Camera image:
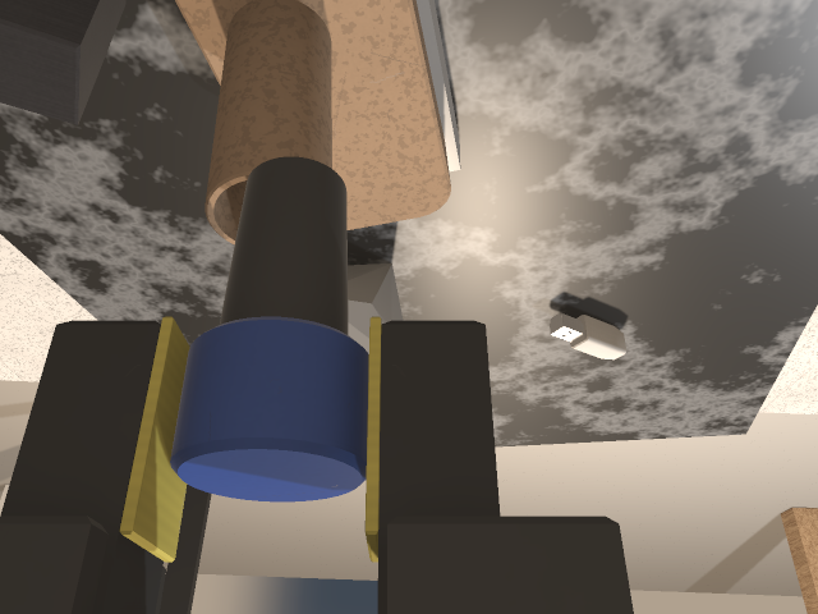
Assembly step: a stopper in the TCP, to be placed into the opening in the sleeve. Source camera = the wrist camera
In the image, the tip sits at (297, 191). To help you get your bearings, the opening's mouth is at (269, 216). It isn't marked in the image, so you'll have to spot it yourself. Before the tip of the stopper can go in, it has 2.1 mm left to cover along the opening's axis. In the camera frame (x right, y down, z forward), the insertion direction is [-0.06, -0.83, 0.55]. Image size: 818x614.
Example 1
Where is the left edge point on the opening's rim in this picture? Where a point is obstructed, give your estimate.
(213, 213)
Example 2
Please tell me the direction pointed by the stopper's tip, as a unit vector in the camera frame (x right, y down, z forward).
[0.00, -0.86, 0.51]
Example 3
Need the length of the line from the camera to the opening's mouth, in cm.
11.9 cm
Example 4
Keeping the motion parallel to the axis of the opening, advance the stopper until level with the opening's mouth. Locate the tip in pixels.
(297, 181)
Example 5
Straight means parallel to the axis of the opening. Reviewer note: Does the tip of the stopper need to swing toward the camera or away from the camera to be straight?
The tip needs to swing 3° away from the camera.
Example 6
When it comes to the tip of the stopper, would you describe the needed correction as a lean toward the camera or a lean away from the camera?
Away
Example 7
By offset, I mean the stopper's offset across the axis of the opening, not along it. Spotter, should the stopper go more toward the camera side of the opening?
No
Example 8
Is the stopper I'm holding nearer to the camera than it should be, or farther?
It's nearer than it should be.
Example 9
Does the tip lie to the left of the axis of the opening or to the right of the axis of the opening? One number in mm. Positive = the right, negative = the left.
4.3
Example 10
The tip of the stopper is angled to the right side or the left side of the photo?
It is angled to the right side.
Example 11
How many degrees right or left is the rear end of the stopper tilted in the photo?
2° left.
